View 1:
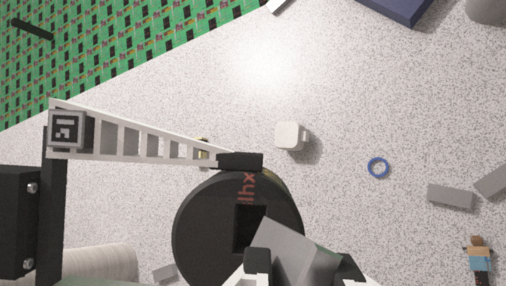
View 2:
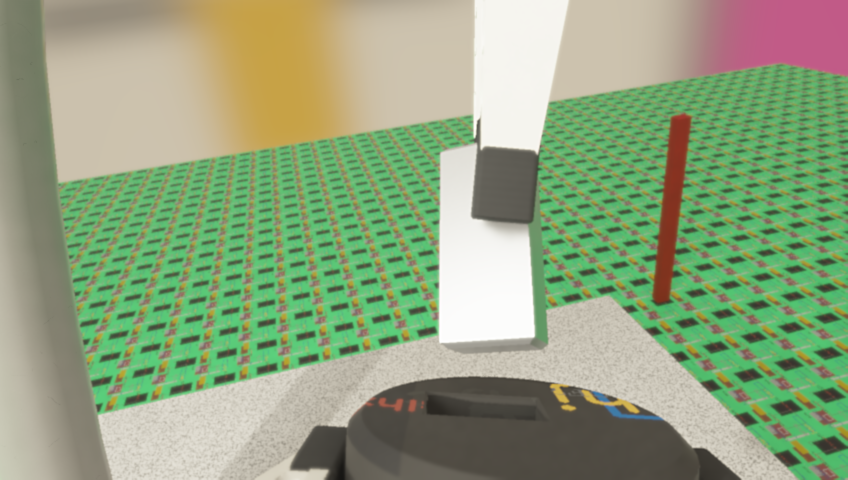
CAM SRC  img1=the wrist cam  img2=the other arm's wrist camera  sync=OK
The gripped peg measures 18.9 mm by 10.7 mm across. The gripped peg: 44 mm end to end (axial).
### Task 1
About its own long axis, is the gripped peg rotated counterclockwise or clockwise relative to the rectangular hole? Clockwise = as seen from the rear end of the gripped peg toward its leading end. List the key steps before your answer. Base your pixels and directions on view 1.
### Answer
Across its leading end, its midline runs from [255, 261] to [273, 223]
Matched to the rectangular hole, that would run from [263, 262] to [265, 221]
So it's rolled about 24° clockwise
Answer: clockwise

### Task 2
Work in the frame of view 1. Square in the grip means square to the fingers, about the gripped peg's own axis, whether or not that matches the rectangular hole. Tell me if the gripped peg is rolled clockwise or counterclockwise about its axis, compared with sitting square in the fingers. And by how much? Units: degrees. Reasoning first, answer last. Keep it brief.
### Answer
Across its leading end, its midline runs from [255, 261] to [273, 223]
Square in the fingers, that would run from [263, 262] to [265, 221]
So it's rolled about 23° clockwise
Answer: clockwise, 23 degrees

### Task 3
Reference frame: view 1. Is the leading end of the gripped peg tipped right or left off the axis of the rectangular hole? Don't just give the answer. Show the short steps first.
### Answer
Leading end at [264, 242]
30 mm back along its center line: [296, 266]
If it were straight, that would be at [263, 270]
The difference has a component of 32.2 px right
At about 3.17 px/mm, that's 32.2 / 3.17 = 10.2 mm
Its rear end leans asin(10.2 / 30) = 20° that way, so its leading end points left
Answer: left

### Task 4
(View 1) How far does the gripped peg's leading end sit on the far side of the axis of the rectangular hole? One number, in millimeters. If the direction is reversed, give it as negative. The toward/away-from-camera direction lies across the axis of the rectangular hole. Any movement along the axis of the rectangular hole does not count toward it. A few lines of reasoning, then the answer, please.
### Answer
View 1: leading end at [264, 242], rectangular hole at [249, 229]
View 2: leading end at [494, 349], rectangular hole at [483, 405]
Let g be the gap along the axis, d the offset away from view 1's camera, and s the offset to the right in view 1
s ≈ 6.6 mm
In view 1 it looks 3.6 mm out along the axis: 0.26 g + 0.96 d - 0.08 s = 3.6
In view 2 it looks 10.8 mm out along the axis: 0.96 g + 0.01 d + 0.29 s = 10.8
Solving: g = 9.2 mm, d = 1.8 mm
Answer: 1.8

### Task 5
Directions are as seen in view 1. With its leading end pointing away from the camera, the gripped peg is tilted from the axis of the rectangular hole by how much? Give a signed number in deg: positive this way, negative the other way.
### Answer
4

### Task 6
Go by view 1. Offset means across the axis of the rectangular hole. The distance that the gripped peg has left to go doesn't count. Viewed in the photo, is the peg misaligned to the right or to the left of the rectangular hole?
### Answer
Right

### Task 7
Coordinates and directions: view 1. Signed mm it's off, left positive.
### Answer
-6.6 mm
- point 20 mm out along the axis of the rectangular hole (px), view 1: [247, 243]
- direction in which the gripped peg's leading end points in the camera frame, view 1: [-0.31, 0.02, 0.95]
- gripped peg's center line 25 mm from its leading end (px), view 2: [491, 230]
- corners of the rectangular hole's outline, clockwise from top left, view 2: [427, 392], [536, 398], [548, 420], [424, 413]
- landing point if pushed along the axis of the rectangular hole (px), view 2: [492, 396]
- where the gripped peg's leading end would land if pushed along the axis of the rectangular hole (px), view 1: [264, 235]

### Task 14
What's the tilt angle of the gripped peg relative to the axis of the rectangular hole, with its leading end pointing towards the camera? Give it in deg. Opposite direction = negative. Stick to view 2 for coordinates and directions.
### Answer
20
